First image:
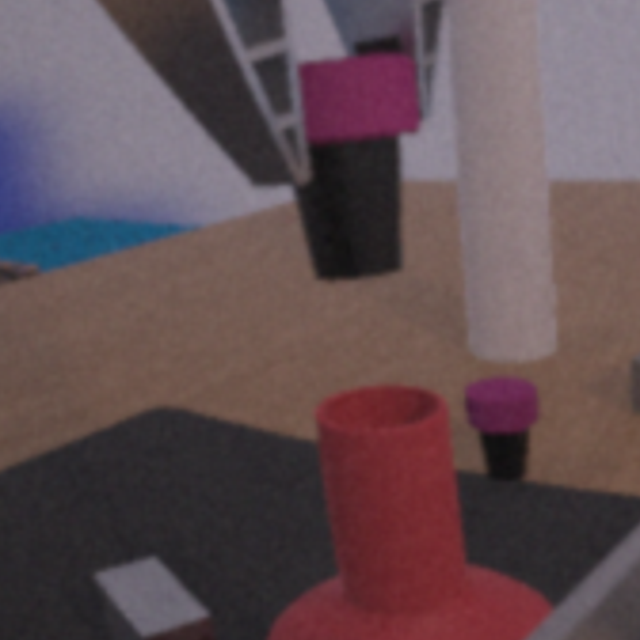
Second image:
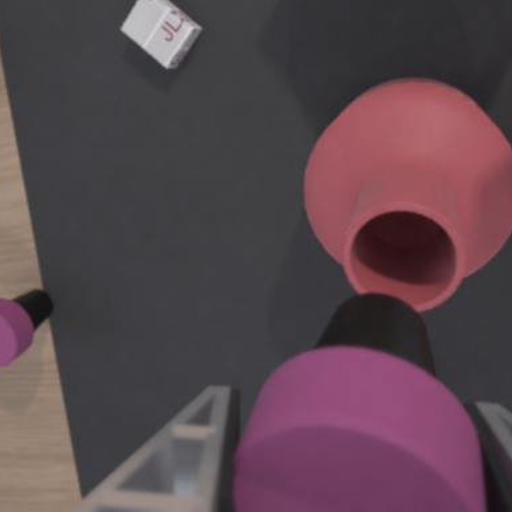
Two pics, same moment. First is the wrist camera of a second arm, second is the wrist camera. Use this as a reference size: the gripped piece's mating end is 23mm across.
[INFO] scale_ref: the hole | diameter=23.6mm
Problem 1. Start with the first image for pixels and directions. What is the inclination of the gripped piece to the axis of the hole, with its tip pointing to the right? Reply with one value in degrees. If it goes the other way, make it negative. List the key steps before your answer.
Tip at (359, 272)
30 mm back along its center line: (340, 124)
If it were straight, that would be at (349, 123)
The difference has a component of 9.4 px to the left
At about 4.98 px/mm, that's 9.4 / 4.98 = 1.9 mm
Its tail end leans asin(1.9 / 30) = 4° that way, so its tip points to the right
So: +4
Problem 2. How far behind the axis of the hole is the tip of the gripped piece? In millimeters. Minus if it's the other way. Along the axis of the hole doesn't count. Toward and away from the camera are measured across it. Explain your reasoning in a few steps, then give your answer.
The first image: tip at (359, 272), hole at (381, 406)
The second image: tip at (378, 333), hole at (401, 259)
Let g be the gap along the axis, d the offset away from the first image's camera, and s the offset to the right in the first image
s ≈ -1.8 mm
In the first image it looks 27.1 mm out along the axis: 0.93 g + 0.36 d = 27.1
In the second image it looks -3.4 mm across the axis (right is positive): -0.76 d - 0.64 s = -3.4
Solving: g = 26.8 mm, d = 6.0 mm
So: +6.0
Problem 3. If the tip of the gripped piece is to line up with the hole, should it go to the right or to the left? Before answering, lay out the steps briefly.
Tip at (359, 272), hole at (381, 406)
Gap along the axis ≈ 26.7 mm
Pushed straight in, it lands at (371, 397)
Its miss has a component of 8.9 px to the left
Scale that way ≈ 4.87 px/mm
Offset = 8.9 / 4.87 = 1.8 mm
So: right
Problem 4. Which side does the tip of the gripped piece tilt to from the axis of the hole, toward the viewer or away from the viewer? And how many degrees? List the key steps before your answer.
If it were straight, the gripped piece would be seen about 77° from end-on
It's seen about 82° from end-on
Its tail end leans 82 - 77 = 5° away from the viewer, so its tip points toward the viewer
So: toward, 5°
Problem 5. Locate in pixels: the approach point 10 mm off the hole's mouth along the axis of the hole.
(376, 360)
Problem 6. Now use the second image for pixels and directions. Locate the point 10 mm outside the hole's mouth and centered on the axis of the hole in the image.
(400, 276)
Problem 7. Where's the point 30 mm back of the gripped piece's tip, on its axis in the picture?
(358, 451)
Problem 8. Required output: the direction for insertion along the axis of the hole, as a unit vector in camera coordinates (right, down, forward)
[0.32, -0.25, 0.91]
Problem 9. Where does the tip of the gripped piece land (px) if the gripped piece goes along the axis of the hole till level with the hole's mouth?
(385, 278)
